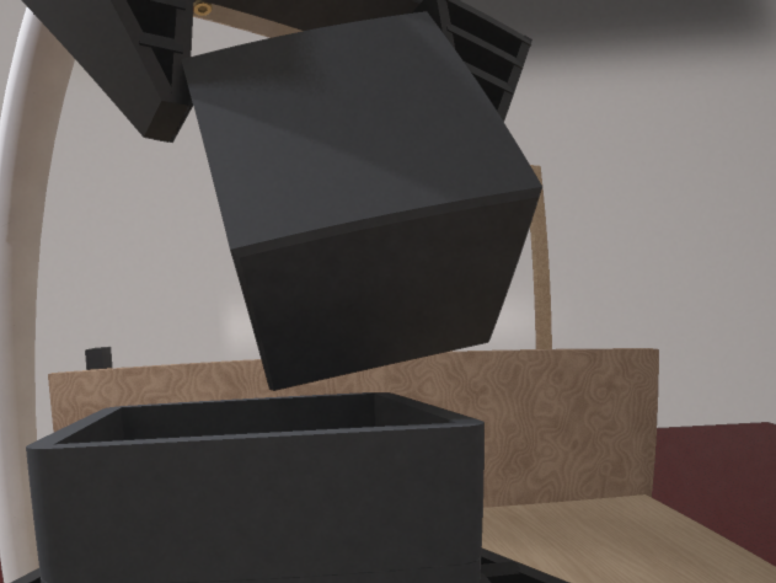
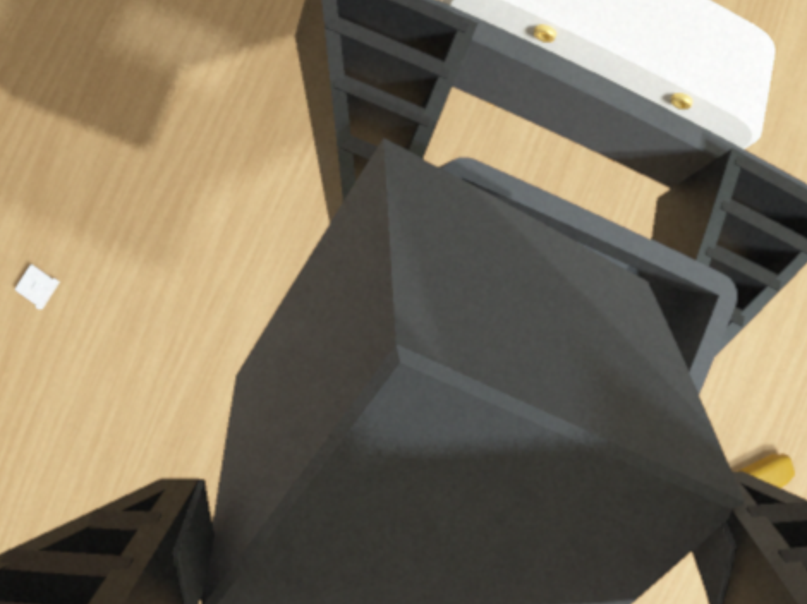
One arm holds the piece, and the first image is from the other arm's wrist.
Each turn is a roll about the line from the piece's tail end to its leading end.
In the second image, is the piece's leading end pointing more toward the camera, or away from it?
away
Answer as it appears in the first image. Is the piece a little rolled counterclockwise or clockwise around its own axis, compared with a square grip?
counterclockwise
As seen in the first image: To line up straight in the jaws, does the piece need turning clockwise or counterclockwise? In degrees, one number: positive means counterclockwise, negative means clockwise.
-33
